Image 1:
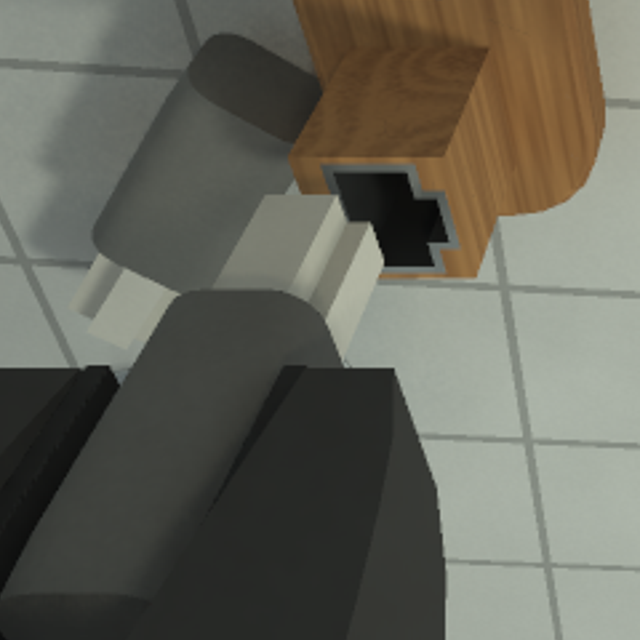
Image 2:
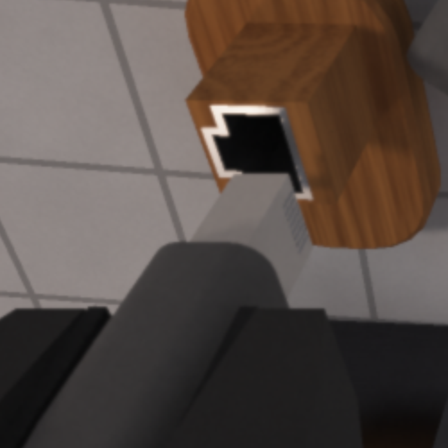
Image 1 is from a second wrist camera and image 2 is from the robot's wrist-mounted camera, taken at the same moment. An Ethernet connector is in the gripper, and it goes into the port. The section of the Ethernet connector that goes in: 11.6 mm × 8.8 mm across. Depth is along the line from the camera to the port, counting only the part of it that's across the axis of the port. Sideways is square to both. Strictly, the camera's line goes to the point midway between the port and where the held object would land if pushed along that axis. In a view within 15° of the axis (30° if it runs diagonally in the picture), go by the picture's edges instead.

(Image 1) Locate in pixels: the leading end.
[320, 241]

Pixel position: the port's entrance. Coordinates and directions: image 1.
[385, 220]

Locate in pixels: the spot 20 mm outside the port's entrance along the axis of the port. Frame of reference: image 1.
[323, 359]

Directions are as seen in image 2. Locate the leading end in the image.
[275, 210]

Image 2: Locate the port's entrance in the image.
[263, 154]

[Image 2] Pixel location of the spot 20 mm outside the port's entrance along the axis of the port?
[199, 254]

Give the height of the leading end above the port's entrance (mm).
7.4 mm

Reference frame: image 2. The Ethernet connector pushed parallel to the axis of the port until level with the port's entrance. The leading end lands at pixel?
[295, 175]

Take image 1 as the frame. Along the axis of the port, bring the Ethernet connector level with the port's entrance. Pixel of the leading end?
[344, 194]

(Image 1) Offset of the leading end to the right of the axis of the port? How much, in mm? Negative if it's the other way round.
-4.5

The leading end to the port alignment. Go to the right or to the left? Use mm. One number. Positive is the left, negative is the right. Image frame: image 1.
-4.5

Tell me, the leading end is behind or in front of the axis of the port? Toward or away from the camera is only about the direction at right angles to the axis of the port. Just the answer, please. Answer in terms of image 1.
in front

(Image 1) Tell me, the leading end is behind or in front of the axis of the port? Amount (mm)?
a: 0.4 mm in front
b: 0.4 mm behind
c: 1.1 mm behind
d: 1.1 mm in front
d

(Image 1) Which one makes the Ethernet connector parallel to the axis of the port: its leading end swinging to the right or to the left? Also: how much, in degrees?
0 degrees
